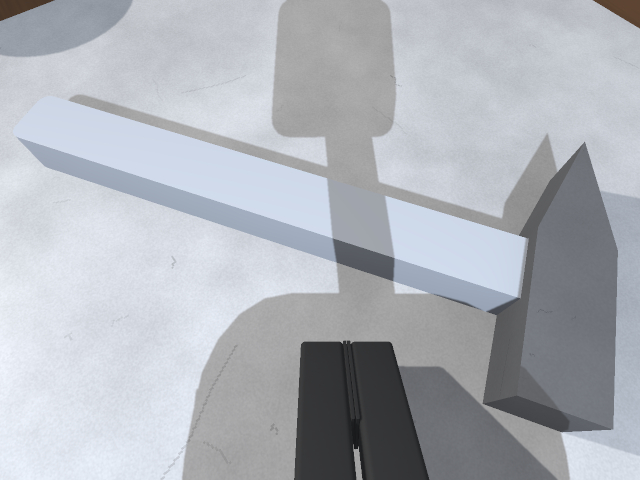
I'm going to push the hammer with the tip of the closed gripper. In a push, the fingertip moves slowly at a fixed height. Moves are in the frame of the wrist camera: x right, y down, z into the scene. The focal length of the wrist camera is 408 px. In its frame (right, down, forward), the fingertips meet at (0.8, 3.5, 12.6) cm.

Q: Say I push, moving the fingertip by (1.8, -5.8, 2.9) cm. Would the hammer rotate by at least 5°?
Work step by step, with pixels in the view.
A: The push goes from (346, 354) to (387, 180).
In the view, it goes mostly up.
The center of mass is at (514, 282). Projected to the push's height, it's at (509, 286).
The push's line passes left of the center of mass.
Pushing up, left of the center of mass, turns it clockwise.
Answer: Yes
